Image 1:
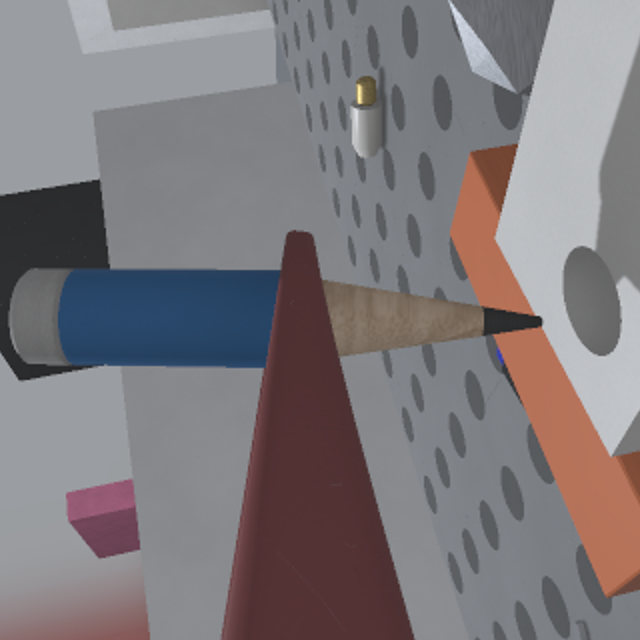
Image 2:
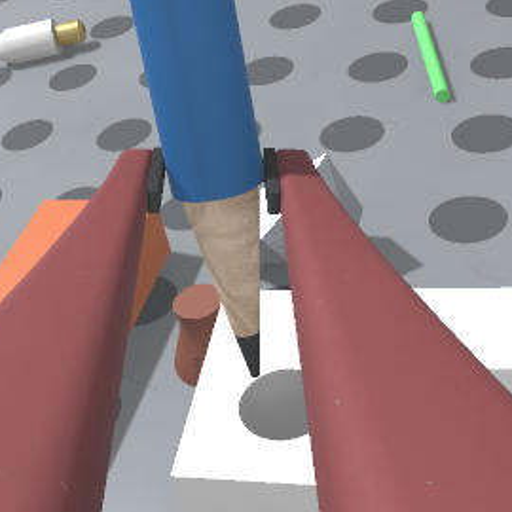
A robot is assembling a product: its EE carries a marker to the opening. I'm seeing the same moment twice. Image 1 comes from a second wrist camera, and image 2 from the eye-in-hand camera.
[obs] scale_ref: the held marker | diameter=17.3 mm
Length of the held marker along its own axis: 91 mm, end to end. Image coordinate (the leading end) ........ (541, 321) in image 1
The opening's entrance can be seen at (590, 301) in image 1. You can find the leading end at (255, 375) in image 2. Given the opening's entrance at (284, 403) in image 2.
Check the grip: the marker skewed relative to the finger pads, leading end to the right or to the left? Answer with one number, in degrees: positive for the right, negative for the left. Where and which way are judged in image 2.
+11

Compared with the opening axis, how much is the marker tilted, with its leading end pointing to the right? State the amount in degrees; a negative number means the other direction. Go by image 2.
-3

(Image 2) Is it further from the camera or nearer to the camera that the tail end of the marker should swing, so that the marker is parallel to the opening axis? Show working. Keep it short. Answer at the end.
If it were straight, the marker would be seen about 44° from end-on
It's seen about 60° from end-on
Its tail end leans 60 - 44 = 16° further from the camera, so its leading end points nearer to the camera
Answer: nearer

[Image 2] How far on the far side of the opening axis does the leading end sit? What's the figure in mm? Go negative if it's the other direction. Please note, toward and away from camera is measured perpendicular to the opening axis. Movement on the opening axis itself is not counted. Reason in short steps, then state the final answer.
Image 2: leading end at (255, 375), opening at (284, 403)
Image 1: leading end at (541, 321), opening at (590, 301)
Let g be the gap along the axis, d the offset away from image 2's camera, and s the offset to the right in image 2
s ≈ -4.1 mm
In image 2 it looks 6.6 mm out along the axis: 0.67 g + 0.74 d + 0.01 s = 6.6
In image 1 it looks 8.4 mm out along the axis: 0.89 g + 0.37 d - 0.26 s = 8.4
Solving: g = 7.2 mm, d = 2.4 mm
Answer: +2.4

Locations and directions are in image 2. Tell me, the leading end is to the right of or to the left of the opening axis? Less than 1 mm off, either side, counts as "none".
left

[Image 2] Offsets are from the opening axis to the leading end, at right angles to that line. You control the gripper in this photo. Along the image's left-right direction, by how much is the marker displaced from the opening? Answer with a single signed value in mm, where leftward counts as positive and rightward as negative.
+4.1 mm
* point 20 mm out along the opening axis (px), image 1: (476, 323)
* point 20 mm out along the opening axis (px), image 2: (266, 332)
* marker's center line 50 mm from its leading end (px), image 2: (208, 133)
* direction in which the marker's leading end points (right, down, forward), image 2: [0.21, 0.90, 0.38]
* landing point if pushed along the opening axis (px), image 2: (262, 399)
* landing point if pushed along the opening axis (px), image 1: (580, 314)

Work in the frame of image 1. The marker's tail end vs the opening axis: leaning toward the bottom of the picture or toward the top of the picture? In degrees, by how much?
up, 12°

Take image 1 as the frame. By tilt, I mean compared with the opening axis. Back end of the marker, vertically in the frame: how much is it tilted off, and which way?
12°, up
